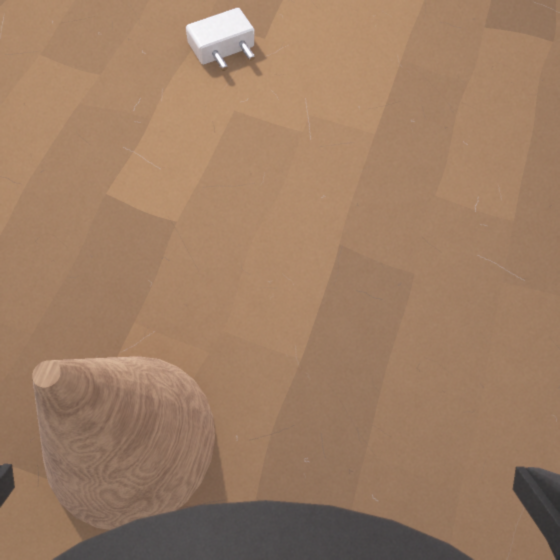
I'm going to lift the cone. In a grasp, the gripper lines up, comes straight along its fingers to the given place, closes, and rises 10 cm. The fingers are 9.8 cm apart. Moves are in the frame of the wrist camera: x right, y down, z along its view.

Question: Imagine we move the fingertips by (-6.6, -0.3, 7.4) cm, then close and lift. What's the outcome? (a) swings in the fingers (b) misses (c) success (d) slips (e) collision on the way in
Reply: c
